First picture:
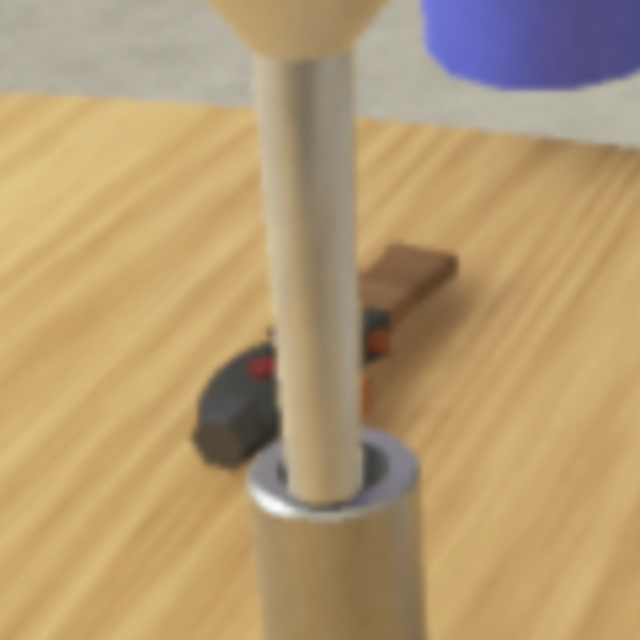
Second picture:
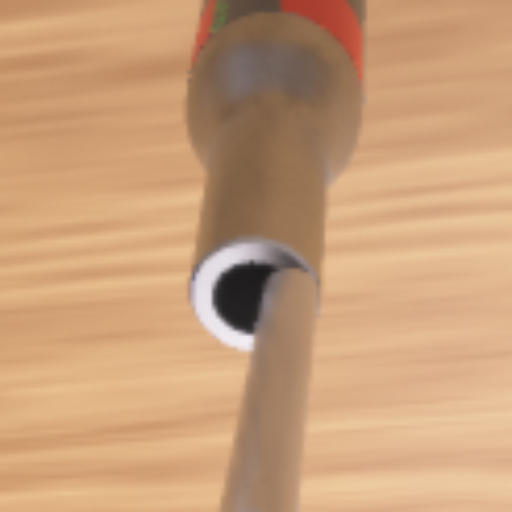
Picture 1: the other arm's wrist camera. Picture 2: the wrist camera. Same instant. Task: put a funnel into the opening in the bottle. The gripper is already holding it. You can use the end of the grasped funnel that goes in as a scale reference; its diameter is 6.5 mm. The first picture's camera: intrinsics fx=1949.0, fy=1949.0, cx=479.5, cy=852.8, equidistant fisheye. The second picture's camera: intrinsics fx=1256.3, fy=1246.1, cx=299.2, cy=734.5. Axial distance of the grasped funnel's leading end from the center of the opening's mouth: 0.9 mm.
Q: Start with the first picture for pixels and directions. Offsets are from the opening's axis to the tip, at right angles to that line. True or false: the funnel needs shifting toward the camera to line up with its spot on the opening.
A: False
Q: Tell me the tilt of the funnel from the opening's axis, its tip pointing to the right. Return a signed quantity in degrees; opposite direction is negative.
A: -1
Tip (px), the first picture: [325, 485]
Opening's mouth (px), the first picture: [333, 467]
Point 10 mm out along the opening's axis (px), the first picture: [325, 346]
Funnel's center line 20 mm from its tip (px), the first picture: [311, 223]
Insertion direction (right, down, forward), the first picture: [0.02, 0.73, 0.68]
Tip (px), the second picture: [291, 292]
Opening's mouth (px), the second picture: [254, 299]
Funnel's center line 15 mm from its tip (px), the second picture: [276, 396]
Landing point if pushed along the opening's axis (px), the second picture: [291, 286]
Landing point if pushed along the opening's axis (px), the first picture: [326, 495]
